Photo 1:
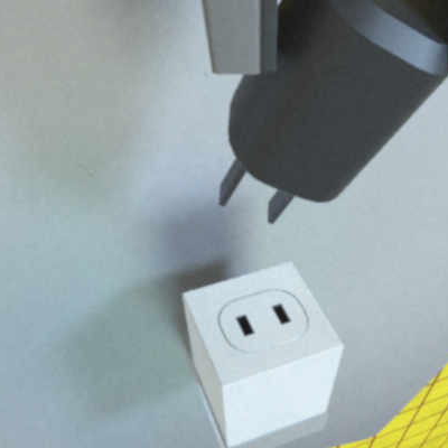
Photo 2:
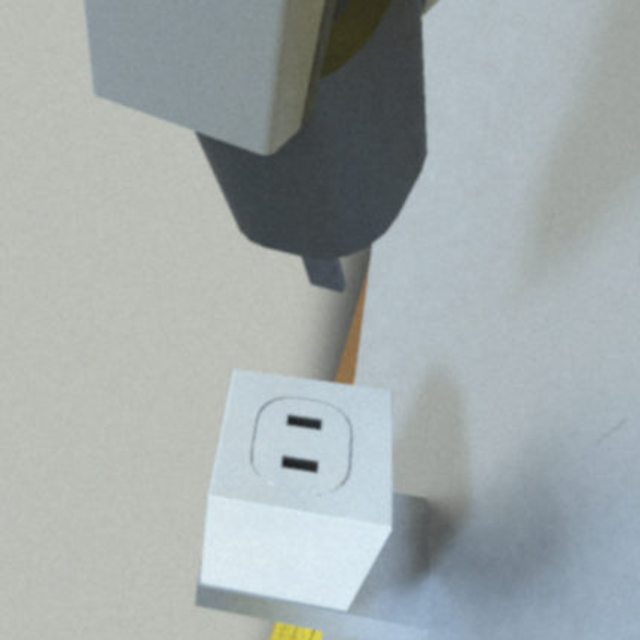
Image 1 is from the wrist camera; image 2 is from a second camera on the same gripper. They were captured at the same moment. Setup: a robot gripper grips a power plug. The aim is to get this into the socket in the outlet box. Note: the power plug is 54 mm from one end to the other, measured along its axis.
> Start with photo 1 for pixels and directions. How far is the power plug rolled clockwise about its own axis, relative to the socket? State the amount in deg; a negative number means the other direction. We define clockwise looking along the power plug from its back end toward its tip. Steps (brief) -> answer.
Across its tip, its midline runs from (218,195) to (272,215)
Matched to the socket, that would run from (220,205) to (270,205)
So it's rolled about 22° clockwise
Answer: 22

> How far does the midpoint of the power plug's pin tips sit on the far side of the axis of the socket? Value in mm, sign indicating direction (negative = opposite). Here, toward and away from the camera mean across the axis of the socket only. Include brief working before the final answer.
Photo 1: tip at (246,205), socket at (263,319)
Photo 2: tip at (344,256), socket at (302,442)
Let g be the gap along the axis, d the offset away from photo 1's camera, and s the offset to the right in photo 1
s ≈ -5.1 mm
In photo 1 it looks 27.1 mm out along the axis: 0.62 g + 0.78 d + 0.02 s = 27.1
In photo 2 it looks 34.5 mm out along the axis: 0.63 g - 0.21 d - 0.75 s = 34.5
Solving: g = 47.7 mm, d = -3.0 mm
Answer: -3.0

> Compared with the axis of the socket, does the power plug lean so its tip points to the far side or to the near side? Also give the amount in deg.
10 degrees to the far side

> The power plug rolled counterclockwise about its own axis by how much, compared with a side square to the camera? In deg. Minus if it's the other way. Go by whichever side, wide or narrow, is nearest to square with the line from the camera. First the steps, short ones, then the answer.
Across its tip, its midline runs from (218,195) to (272,215)
Square to the camera, that would run from (221,187) to (270,223)
So it's rolled about 23° counterclockwise
Answer: 23

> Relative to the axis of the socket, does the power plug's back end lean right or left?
Right

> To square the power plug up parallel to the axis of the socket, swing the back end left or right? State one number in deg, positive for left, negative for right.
26
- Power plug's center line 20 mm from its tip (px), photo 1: (287,146)
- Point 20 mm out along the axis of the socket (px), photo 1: (264,276)
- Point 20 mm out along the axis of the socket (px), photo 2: (318,384)
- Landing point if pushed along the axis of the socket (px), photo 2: (301,423)
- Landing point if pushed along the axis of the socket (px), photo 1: (247,326)
